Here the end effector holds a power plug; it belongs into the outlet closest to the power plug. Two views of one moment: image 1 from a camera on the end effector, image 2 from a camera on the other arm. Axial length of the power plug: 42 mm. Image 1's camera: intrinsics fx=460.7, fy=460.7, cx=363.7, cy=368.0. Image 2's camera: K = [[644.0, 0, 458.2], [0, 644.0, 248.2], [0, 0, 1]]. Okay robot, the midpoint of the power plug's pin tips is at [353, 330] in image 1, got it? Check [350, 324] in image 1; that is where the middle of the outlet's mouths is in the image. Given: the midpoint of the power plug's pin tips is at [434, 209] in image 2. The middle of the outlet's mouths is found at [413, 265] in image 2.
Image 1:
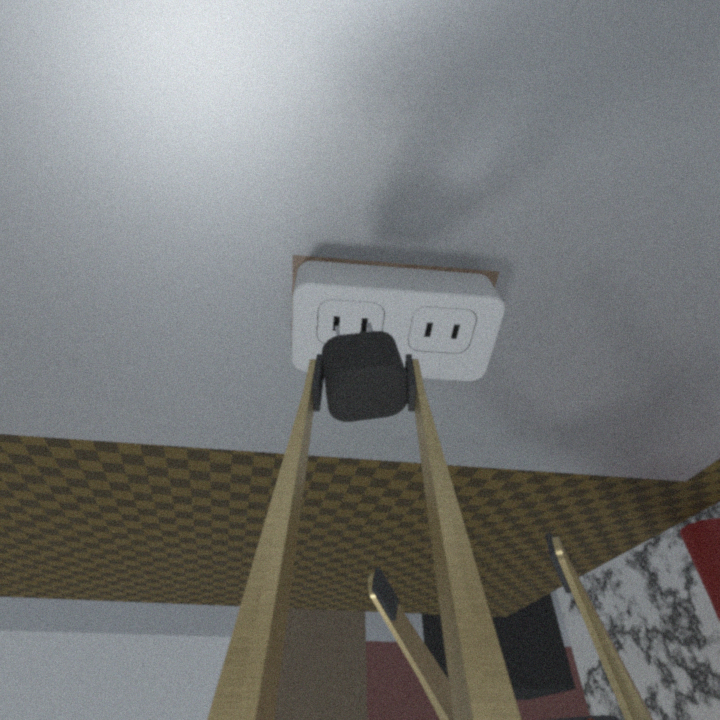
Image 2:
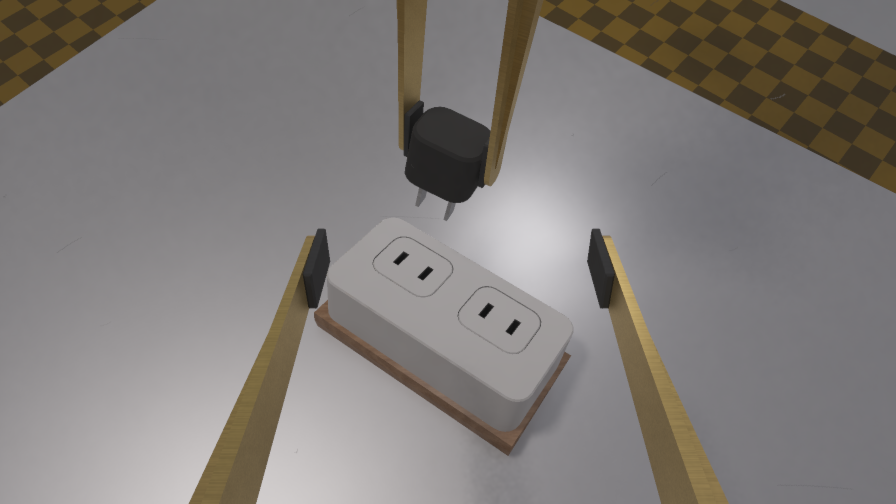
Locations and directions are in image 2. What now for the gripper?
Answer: Swing the power plug's back end 4° left and 3° away from the camera, pivoting on its leading end. Roll it 9° clockwise, as seen from its back end. Shift the power plug 6 mm left and 10 mm toward the camera. Then slide it straight in.
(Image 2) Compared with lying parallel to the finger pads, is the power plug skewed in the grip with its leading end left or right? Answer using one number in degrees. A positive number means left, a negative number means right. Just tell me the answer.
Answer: 8
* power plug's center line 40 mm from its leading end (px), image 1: [367, 393]
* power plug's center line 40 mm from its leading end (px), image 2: [453, 134]
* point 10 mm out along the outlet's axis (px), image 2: [415, 250]
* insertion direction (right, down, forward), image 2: [-0.13, 0.65, 0.75]
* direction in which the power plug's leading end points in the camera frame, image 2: [-0.20, 0.60, 0.77]
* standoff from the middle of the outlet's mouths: 25 mm
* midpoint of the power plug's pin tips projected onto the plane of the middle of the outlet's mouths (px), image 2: [428, 249]
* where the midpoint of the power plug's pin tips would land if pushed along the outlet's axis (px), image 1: [351, 302]
